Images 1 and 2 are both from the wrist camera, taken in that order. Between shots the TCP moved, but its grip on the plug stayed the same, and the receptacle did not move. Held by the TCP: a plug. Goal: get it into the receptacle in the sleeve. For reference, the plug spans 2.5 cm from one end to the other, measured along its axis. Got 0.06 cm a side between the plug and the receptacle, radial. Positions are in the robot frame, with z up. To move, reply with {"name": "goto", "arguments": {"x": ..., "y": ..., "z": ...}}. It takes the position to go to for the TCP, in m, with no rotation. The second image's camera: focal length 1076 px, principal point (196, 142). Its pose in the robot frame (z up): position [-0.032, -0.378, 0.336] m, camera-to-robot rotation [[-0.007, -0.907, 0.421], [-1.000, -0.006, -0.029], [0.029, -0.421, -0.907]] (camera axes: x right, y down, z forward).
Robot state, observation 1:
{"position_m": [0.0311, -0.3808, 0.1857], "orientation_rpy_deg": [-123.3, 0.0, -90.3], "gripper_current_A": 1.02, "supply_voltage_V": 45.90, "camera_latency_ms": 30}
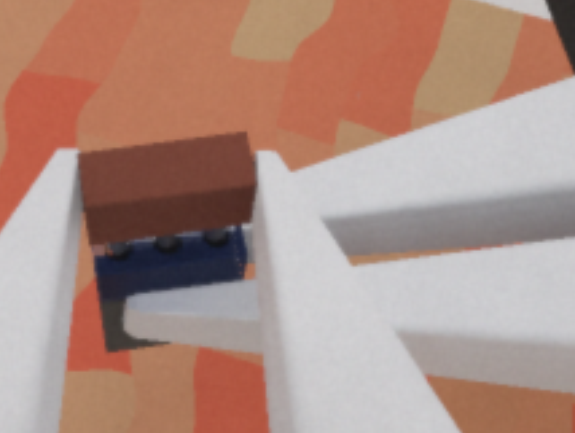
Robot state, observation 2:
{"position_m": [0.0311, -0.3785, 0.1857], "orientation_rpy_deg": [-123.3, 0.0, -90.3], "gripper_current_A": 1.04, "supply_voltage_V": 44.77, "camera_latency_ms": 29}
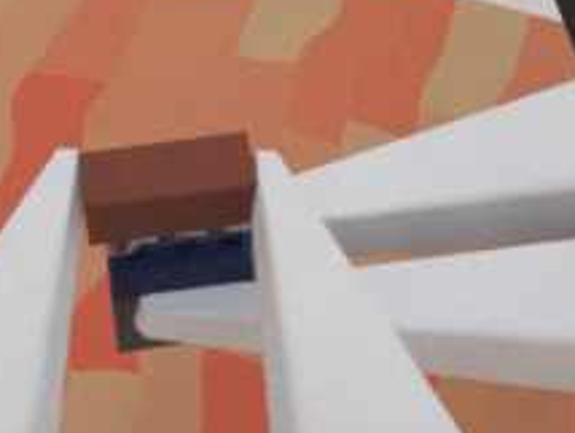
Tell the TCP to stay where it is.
{"name": "goto", "arguments": {"x": 0.0311, "y": -0.3785, "z": 0.1857}}
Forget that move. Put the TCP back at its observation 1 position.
{"name": "goto", "arguments": {"x": 0.0311, "y": -0.3808, "z": 0.1857}}
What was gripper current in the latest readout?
1.04 A
